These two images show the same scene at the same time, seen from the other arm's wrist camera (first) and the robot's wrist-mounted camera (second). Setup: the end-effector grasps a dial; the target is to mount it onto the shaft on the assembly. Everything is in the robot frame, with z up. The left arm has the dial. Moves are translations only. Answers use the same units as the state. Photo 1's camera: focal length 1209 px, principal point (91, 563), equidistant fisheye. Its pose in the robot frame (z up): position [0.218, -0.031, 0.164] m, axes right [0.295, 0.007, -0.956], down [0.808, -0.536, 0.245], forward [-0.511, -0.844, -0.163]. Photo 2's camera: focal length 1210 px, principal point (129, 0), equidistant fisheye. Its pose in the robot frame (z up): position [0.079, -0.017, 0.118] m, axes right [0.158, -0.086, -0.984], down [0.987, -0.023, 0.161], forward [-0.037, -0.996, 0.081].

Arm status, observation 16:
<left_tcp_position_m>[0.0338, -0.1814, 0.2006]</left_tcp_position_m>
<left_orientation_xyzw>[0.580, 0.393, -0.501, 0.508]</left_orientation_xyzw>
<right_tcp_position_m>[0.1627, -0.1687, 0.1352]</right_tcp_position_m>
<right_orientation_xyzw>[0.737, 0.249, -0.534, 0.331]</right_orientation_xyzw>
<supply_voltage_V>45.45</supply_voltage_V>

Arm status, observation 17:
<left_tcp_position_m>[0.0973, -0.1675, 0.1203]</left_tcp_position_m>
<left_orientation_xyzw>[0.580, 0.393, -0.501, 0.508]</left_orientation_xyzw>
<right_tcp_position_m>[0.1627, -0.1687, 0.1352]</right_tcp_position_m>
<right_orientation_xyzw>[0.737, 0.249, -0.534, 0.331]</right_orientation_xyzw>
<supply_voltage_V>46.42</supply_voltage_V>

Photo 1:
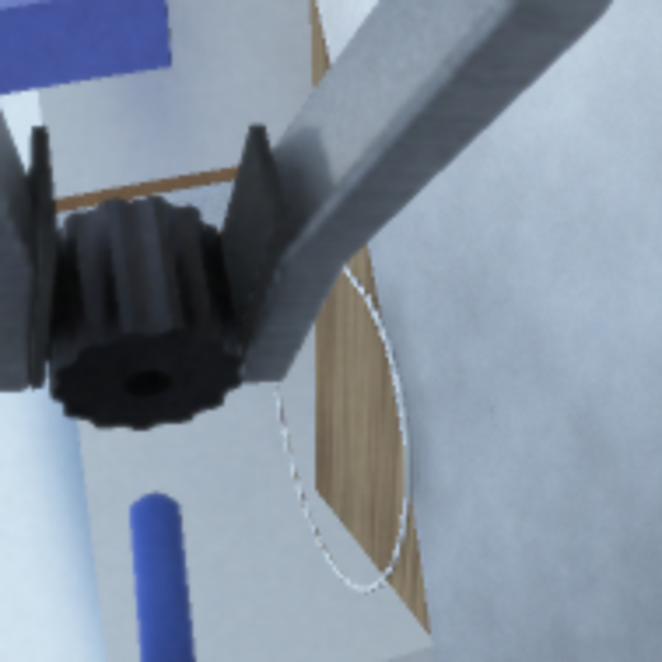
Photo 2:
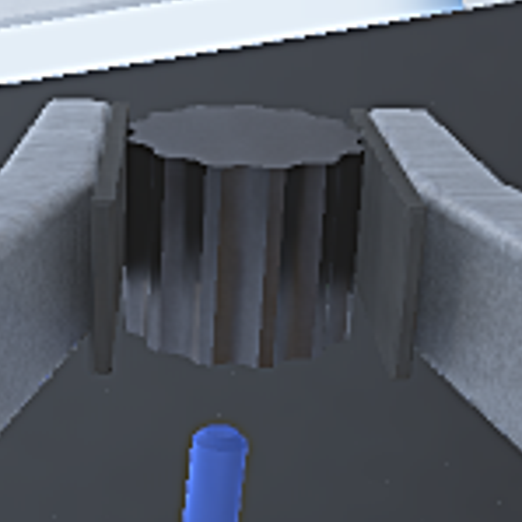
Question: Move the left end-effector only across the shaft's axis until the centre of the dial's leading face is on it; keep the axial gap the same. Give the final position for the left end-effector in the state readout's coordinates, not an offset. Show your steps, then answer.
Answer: Now at [0.0973, -0.1675, 0.1203]
Move by [-0.0003, -0.0045, 0.0001]
x: 0.0973 - 0.0003 = 0.0970
y: -0.1675 - 0.0045 = -0.1720
z: 0.1203 + 0.0001 = 0.1204
Answer: [0.0970, -0.1720, 0.1204]
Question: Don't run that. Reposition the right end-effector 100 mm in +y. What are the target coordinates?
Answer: [0.1627, -0.0687, 0.1352]
